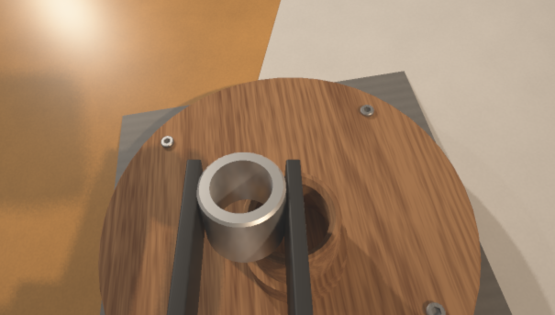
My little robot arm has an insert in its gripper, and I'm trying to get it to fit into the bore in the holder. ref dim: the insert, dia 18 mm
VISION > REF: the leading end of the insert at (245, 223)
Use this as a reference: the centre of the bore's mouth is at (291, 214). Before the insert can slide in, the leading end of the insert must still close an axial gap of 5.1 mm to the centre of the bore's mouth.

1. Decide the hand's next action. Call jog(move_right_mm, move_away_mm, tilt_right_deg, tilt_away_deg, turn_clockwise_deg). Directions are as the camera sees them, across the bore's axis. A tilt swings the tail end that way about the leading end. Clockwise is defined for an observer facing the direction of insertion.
jog(10.6, 2.1, -5, -6, 0)
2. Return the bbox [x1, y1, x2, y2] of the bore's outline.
[252, 179, 330, 252]
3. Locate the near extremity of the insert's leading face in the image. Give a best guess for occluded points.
(253, 261)
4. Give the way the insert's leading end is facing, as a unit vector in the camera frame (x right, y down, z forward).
[0.05, 0.71, 0.70]
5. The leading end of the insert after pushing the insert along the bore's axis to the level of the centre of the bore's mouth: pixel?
(248, 233)
